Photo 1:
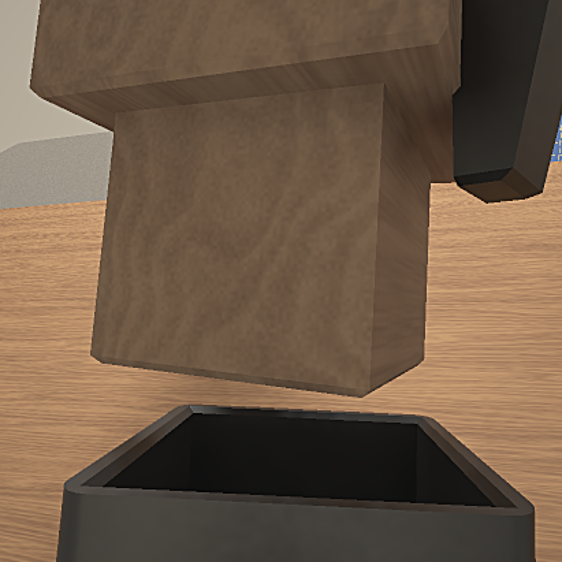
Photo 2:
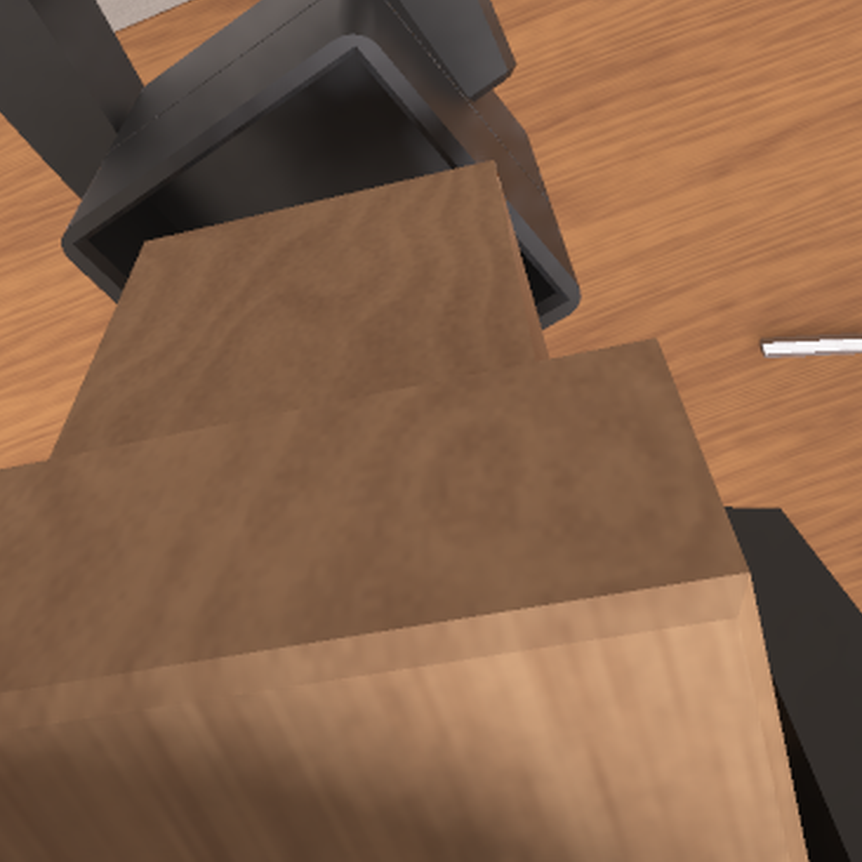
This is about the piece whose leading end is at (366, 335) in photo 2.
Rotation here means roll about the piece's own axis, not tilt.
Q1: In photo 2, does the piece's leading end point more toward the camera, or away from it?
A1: Away

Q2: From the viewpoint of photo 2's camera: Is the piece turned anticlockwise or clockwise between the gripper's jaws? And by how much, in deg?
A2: 17.4° anticlockwise

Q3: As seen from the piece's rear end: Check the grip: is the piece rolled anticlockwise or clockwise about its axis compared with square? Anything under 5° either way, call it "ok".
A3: Anticlockwise

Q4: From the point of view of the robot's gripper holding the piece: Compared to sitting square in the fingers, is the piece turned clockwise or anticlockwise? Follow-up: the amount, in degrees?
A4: 17.4° anticlockwise

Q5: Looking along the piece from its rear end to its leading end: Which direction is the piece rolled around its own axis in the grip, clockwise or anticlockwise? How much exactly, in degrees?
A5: 17.4° anticlockwise
